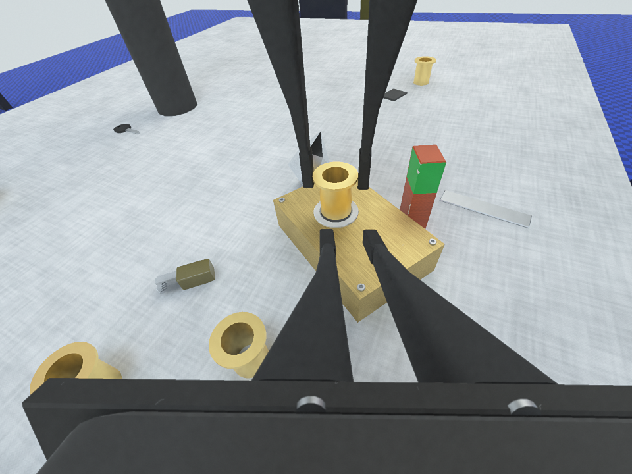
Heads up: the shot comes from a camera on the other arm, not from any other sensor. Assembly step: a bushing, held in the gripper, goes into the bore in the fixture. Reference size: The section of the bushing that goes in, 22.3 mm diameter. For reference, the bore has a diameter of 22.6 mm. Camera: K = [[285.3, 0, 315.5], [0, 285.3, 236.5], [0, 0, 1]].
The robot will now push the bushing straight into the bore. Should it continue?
Yes. It's lined up and straight, so guide it straight in.
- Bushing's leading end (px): (335, 209)
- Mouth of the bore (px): (336, 210)
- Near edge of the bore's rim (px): (336, 221)
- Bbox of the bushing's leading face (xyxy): [320, 199, 351, 219]
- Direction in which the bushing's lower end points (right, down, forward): [0.07, 0.67, 0.74]
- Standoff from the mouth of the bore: 1 mm
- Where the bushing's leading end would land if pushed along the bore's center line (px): (335, 210)
